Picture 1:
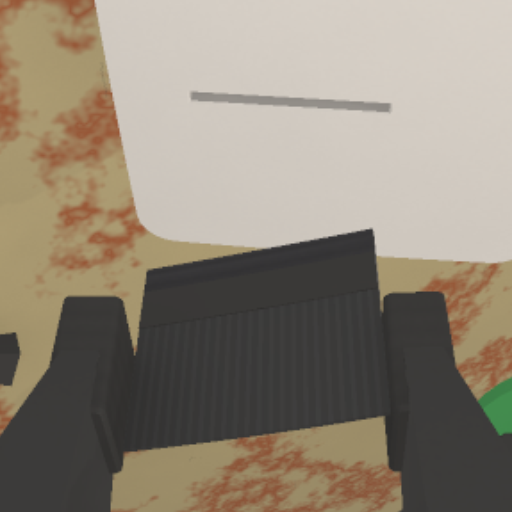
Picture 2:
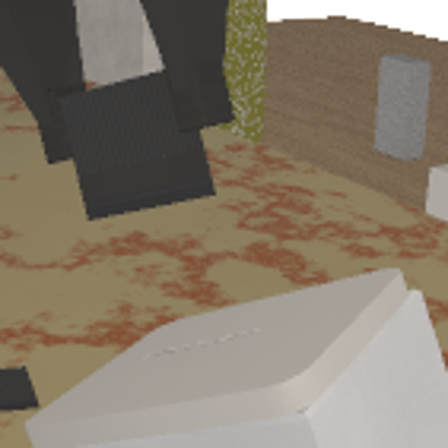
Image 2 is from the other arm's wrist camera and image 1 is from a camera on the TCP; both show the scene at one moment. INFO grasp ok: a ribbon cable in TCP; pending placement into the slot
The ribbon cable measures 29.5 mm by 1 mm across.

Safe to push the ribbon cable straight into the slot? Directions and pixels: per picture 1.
Not yet. Swing the ribbon cable's rear end 6° left and 7° away from the camera, pivoting on its leading end. Turn it 13° clockwise, as seen from its rear end. Move the ribbon cable 2 mm away from the camera. Then push it straight in.
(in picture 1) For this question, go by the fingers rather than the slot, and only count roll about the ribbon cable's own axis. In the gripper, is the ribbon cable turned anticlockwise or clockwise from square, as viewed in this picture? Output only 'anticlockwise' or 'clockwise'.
anticlockwise
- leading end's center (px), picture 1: (258,252)
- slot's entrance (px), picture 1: (288,103)
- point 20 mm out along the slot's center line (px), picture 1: (270,200)
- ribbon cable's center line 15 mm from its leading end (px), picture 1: (255,344)
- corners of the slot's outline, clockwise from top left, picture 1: (189,92), (389,104), (389,113), (190,101)
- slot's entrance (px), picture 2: (199,344)
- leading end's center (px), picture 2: (150,208)
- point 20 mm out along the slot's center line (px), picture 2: (165,258)
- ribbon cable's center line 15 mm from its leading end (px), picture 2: (133,139)
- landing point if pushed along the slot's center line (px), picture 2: (204,340)
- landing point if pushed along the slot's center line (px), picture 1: (288,92)
